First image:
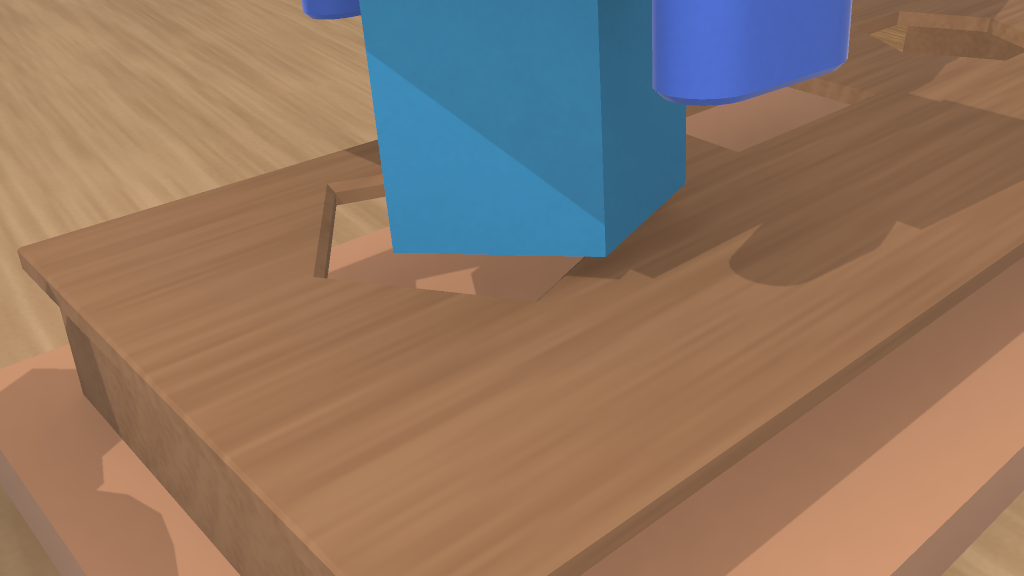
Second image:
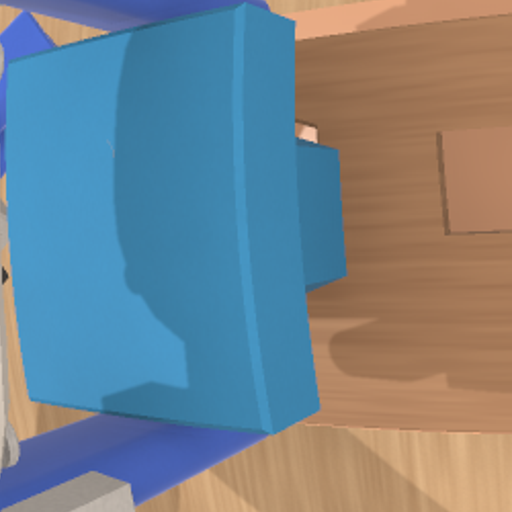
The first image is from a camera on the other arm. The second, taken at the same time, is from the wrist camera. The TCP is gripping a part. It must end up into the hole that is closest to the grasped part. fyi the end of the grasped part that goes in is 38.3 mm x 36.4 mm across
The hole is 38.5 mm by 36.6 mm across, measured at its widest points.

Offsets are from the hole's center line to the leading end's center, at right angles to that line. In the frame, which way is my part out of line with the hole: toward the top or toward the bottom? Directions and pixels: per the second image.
bottom
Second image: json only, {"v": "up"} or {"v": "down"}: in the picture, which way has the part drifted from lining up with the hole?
{"v": "down"}
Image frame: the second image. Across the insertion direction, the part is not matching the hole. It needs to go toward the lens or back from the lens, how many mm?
Back from the lens, 6 mm.
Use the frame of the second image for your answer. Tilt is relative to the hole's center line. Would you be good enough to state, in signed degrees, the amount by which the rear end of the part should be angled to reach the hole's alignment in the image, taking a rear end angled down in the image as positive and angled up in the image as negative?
+6°
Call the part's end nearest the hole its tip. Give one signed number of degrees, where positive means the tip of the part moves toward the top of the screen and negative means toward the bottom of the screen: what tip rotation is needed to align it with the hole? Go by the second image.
6
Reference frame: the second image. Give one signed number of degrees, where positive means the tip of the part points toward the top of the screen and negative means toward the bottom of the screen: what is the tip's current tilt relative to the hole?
-6
